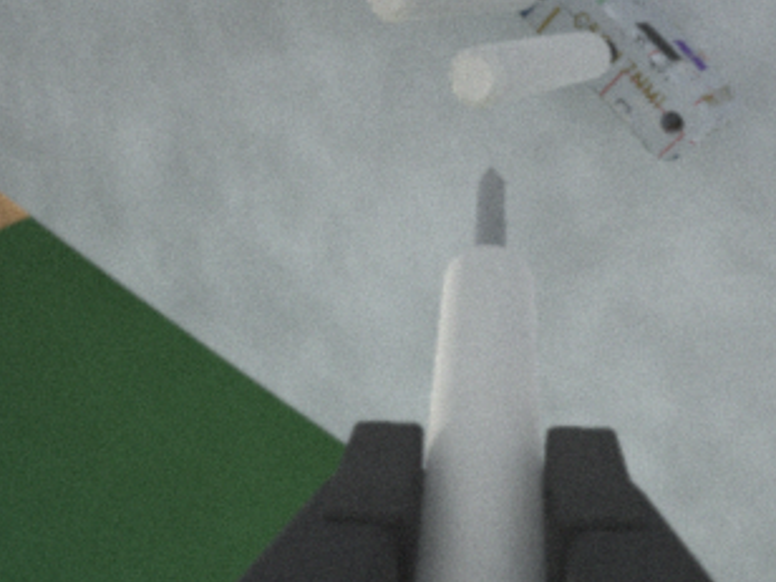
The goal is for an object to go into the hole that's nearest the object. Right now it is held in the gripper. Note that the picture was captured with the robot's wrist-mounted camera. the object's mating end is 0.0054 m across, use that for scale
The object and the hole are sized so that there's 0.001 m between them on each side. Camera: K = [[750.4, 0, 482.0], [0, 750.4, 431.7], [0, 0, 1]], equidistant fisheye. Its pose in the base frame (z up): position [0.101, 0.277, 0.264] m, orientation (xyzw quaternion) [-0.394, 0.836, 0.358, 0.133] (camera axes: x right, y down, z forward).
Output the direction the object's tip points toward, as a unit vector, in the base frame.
[0.48, 0.17, -0.86]

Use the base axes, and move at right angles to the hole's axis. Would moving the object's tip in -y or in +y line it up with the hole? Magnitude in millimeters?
-y, 6 mm

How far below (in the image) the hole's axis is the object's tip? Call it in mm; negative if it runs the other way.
-8

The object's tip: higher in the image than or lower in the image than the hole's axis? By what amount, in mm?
Higher, 8 mm

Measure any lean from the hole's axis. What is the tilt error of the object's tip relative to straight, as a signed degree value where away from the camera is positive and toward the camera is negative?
+20°

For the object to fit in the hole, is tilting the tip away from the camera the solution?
No

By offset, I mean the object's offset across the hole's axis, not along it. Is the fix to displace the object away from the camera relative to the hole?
No

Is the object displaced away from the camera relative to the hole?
Yes

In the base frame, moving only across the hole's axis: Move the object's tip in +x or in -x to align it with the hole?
-x

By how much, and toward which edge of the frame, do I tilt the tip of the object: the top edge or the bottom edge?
24° toward the bottom edge

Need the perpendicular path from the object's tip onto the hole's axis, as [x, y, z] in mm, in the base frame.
[-10.2, -5.6, 0.0]

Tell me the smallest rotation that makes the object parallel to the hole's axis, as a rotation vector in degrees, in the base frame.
[-10, 29, 0]
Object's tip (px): (491, 168)
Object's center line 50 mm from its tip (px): (487, 315)
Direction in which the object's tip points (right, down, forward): [0.02, -0.72, 0.70]
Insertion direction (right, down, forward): [0.51, -0.49, 0.71]
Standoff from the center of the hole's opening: 86 mm
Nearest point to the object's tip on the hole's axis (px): (542, 187)
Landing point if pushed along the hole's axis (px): (635, 109)
